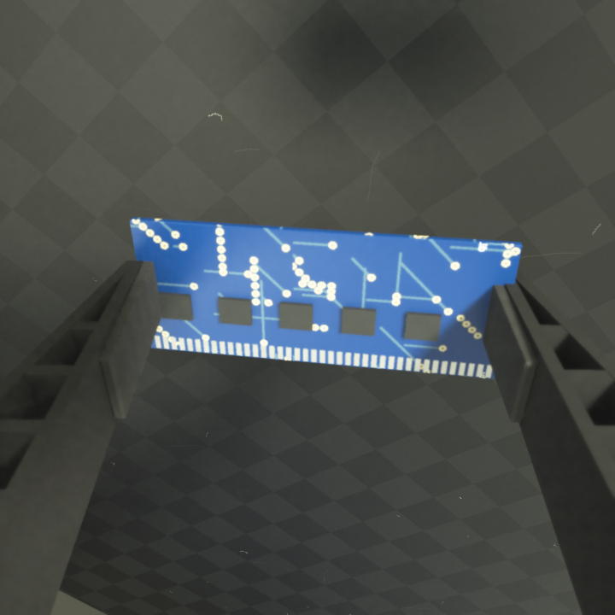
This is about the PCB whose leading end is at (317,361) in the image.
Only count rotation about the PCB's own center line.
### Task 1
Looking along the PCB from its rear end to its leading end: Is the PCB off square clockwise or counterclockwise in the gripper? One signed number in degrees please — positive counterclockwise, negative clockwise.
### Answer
-7

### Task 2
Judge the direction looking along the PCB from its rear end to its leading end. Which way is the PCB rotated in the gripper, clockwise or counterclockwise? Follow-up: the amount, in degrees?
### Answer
Clockwise, 7 degrees

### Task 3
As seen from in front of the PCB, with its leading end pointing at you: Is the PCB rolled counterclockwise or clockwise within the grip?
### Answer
Counterclockwise

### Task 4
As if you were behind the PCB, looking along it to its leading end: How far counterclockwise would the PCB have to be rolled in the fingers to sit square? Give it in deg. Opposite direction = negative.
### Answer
7
